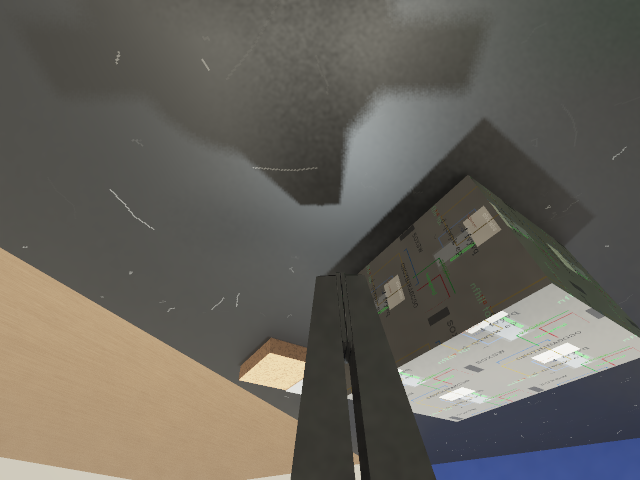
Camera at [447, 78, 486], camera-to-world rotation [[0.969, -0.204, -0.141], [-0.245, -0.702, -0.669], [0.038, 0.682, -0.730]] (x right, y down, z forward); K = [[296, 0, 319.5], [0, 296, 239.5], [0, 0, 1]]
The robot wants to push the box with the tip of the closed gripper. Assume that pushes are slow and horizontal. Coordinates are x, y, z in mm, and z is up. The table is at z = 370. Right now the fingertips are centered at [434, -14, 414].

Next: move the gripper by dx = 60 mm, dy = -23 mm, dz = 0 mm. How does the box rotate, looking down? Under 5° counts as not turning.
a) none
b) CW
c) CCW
b
